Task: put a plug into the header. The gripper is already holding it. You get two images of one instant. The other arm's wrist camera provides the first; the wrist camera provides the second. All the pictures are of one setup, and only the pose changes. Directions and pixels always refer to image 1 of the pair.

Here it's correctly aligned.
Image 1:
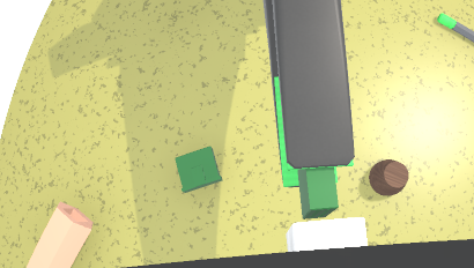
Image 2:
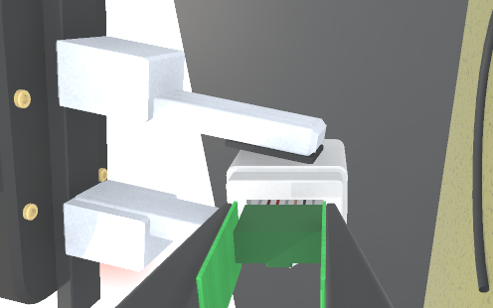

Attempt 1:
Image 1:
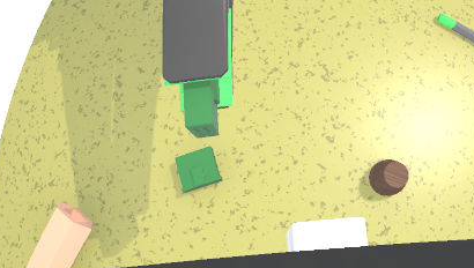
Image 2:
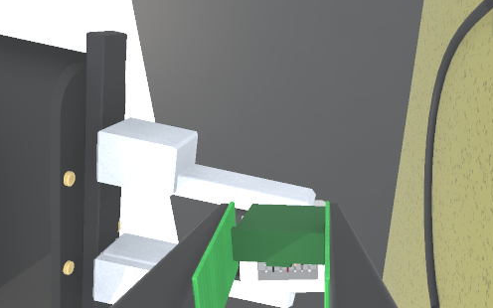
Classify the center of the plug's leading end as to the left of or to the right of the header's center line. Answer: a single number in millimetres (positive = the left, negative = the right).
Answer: 31.5

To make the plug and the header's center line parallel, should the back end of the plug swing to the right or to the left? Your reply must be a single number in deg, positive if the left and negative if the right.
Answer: 0

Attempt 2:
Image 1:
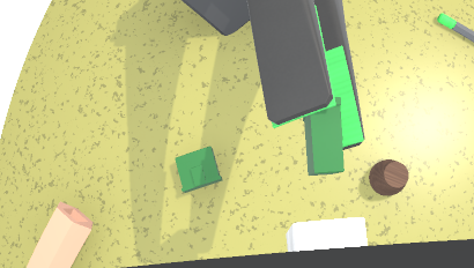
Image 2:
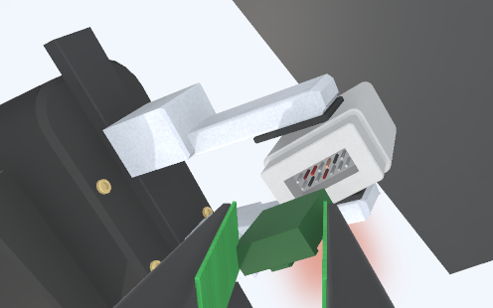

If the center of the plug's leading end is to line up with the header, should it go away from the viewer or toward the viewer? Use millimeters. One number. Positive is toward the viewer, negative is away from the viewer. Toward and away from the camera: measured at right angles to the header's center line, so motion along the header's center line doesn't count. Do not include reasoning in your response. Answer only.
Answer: -4.6

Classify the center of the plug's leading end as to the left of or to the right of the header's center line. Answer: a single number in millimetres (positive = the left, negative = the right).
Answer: -2.7

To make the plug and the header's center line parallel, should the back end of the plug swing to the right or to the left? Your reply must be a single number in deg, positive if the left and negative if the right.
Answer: 2
